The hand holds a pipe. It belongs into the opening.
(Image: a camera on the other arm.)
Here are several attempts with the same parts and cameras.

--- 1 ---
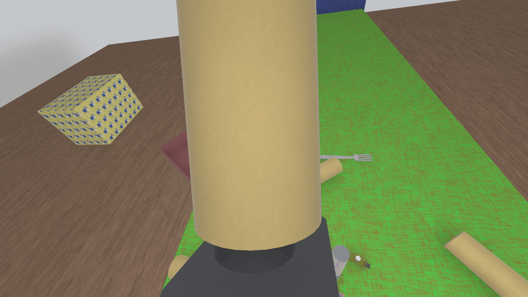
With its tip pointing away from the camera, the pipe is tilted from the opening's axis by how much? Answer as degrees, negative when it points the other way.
-4

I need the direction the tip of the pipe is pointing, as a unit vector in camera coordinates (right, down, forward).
[0.05, 1.00, 0.08]

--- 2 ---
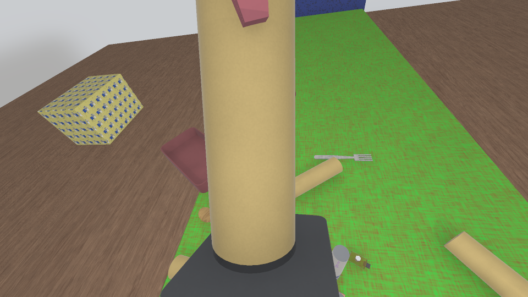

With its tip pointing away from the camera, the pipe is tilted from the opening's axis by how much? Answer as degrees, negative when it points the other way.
0

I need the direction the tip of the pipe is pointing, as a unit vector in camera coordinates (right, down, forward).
[0.02, 0.99, 0.14]
